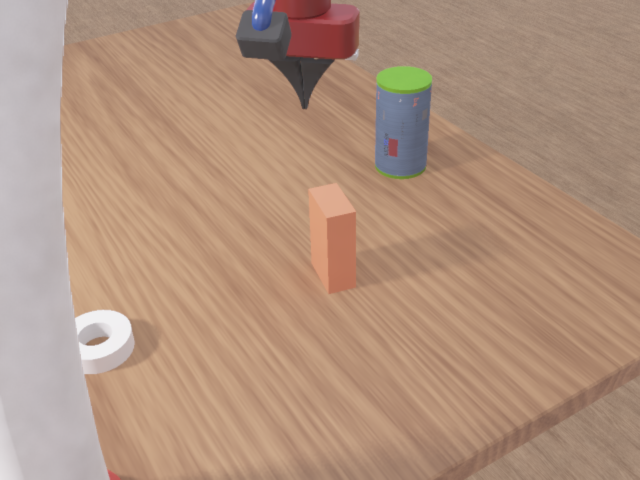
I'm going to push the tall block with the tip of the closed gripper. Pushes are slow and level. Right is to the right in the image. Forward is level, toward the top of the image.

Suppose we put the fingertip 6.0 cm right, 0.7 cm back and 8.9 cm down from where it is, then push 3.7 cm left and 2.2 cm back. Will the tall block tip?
Yes.
